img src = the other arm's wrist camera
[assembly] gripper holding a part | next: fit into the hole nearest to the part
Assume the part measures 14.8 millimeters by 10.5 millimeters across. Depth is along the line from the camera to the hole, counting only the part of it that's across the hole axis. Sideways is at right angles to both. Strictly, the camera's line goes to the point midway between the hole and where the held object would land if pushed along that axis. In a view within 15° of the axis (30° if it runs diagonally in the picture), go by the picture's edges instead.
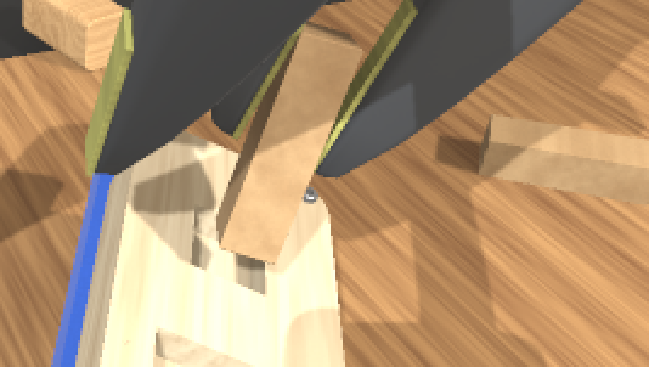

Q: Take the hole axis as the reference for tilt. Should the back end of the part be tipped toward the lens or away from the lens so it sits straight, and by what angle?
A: Toward the lens, 12°
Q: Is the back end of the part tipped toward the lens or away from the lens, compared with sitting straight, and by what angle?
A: Away from the lens, 12°
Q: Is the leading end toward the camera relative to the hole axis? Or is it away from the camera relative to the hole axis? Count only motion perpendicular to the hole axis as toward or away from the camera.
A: toward
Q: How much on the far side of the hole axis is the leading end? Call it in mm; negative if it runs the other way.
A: -4.9
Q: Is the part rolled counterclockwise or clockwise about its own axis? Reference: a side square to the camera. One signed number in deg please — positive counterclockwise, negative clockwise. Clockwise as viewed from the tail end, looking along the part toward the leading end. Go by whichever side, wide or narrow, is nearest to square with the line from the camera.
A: 11
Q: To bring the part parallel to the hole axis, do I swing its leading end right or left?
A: left
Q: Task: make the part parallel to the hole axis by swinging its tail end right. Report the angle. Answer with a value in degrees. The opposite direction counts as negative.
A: 12
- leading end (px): (243, 241)
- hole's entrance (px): (229, 248)
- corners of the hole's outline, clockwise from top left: (195, 204), (264, 233), (265, 296), (190, 264)
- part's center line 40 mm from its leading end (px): (326, 33)
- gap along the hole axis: 6.0 mm
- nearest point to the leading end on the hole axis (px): (244, 226)
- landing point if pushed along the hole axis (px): (228, 264)
